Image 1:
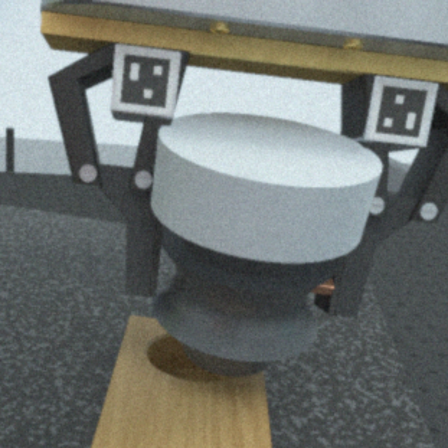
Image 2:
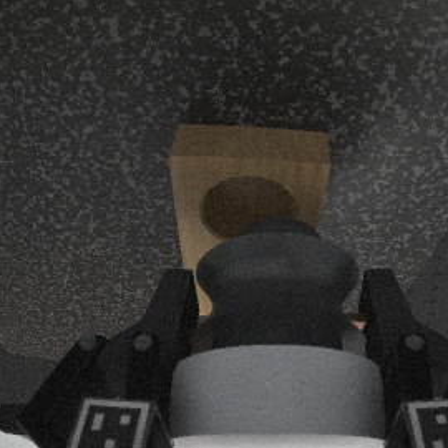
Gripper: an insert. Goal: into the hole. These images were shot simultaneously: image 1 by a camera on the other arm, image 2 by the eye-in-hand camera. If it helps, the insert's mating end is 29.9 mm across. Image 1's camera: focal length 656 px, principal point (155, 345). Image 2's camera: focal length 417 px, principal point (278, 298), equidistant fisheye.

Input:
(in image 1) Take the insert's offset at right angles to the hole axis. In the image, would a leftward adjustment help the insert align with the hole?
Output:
Yes
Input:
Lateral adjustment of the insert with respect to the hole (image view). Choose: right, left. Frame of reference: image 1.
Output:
Left
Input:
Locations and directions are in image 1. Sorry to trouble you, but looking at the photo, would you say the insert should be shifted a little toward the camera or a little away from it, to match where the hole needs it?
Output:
away
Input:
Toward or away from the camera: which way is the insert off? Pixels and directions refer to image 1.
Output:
Toward the camera
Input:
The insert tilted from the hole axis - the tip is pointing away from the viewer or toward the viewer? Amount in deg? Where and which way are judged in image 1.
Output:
Away, 6 deg
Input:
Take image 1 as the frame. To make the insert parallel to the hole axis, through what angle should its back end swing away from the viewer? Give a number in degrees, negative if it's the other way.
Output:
6
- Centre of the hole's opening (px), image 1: (194, 355)
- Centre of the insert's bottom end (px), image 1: (227, 349)
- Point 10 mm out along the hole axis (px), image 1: (198, 328)
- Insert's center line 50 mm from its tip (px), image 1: (258, 200)
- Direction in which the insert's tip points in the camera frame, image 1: [-0.11, 0.82, 0.56]
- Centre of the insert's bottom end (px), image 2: (277, 243)
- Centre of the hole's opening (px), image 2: (249, 214)
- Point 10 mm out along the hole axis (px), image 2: (247, 237)
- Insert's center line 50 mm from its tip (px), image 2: (276, 395)
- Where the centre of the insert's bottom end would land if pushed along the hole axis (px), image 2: (277, 228)
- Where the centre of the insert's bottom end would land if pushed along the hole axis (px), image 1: (223, 368)
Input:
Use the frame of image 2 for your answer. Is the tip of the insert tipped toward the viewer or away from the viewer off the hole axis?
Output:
Toward
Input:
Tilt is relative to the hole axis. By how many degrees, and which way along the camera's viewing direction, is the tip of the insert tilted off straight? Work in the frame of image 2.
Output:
6° toward the camera
